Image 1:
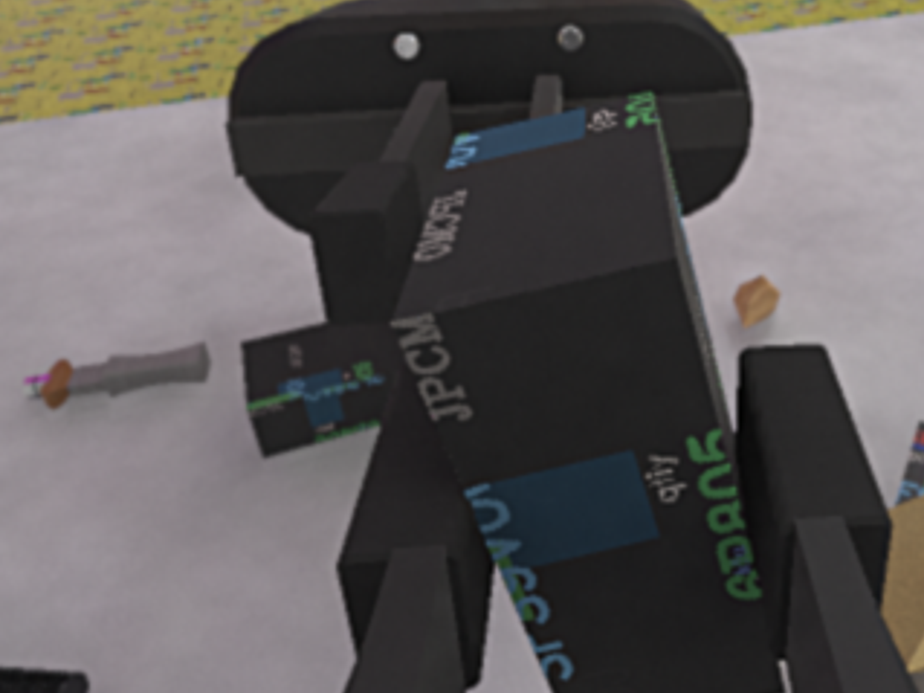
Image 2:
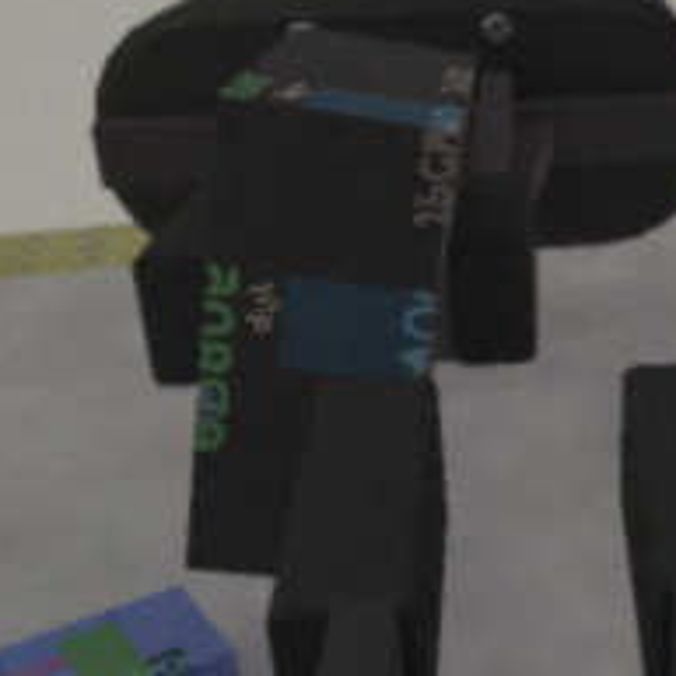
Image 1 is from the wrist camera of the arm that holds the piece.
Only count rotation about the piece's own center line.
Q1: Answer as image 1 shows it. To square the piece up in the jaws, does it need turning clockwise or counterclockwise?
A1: clockwise

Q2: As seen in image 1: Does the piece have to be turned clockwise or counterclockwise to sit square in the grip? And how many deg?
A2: clockwise, 12 degrees

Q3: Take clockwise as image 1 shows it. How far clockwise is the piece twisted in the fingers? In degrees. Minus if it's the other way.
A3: -12
